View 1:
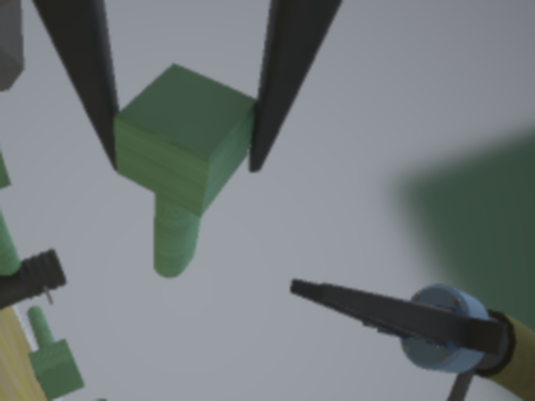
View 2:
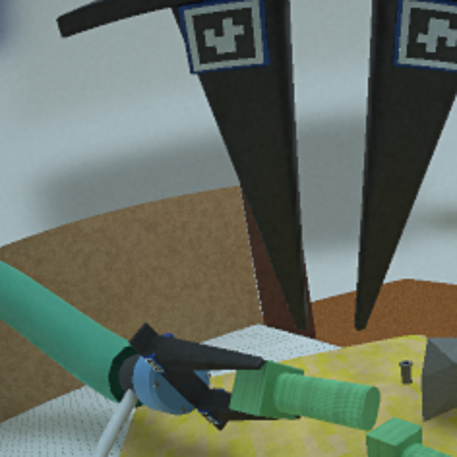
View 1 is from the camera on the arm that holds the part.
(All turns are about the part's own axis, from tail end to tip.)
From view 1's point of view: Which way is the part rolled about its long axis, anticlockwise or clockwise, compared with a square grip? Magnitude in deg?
clockwise, 31°
